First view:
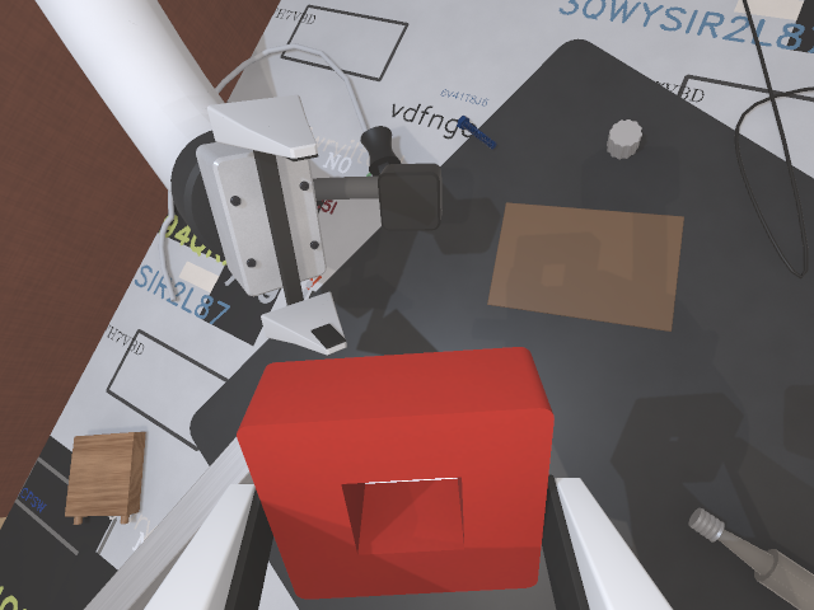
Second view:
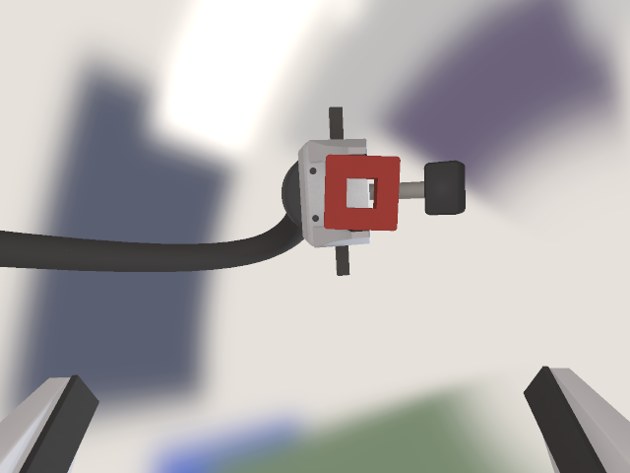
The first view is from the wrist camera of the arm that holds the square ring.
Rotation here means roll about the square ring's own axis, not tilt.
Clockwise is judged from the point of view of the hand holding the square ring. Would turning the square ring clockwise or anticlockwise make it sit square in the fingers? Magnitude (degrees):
clockwise, 5°

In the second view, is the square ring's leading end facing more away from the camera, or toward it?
toward

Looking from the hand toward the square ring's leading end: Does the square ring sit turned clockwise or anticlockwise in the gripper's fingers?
anticlockwise

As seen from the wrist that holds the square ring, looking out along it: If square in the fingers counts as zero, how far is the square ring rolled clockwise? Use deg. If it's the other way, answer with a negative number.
-5
